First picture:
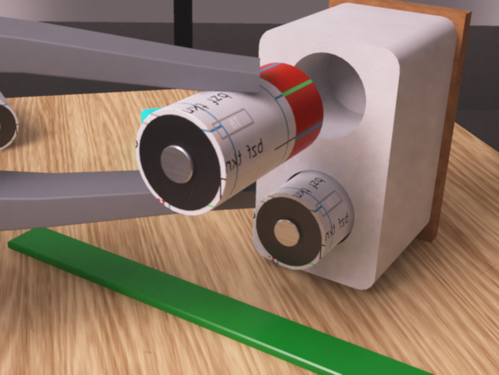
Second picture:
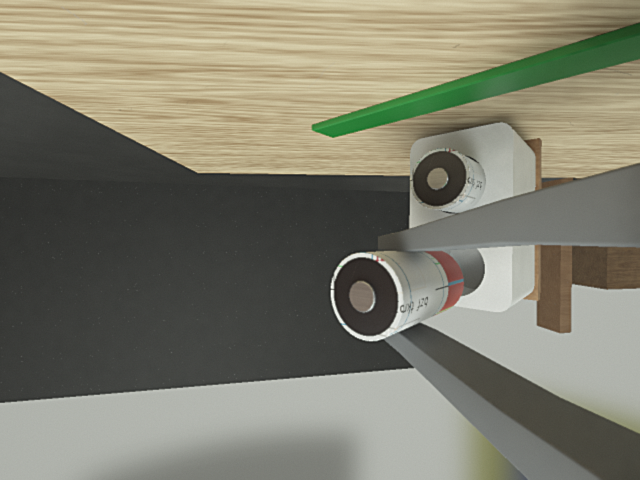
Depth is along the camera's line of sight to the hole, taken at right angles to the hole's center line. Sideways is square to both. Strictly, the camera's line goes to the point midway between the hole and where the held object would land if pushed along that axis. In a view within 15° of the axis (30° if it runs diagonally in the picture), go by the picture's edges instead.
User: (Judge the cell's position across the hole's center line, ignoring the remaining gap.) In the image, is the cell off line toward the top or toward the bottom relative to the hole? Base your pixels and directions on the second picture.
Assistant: Toward the bottom

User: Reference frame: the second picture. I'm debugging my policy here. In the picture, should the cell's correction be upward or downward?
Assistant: Upward
